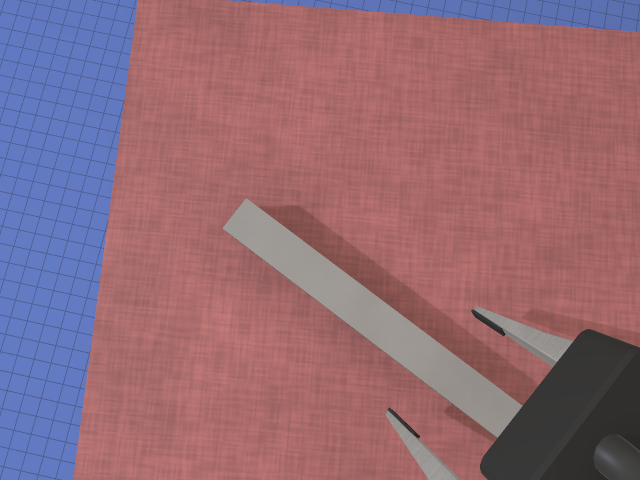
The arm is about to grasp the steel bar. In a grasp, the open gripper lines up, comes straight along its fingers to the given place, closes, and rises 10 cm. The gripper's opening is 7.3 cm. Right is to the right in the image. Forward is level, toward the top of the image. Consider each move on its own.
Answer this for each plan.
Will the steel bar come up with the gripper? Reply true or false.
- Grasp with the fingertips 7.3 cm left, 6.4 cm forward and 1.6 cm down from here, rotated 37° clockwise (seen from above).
false
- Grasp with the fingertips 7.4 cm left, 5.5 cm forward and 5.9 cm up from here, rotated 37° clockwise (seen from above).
false
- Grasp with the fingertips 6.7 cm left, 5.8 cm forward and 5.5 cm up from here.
false
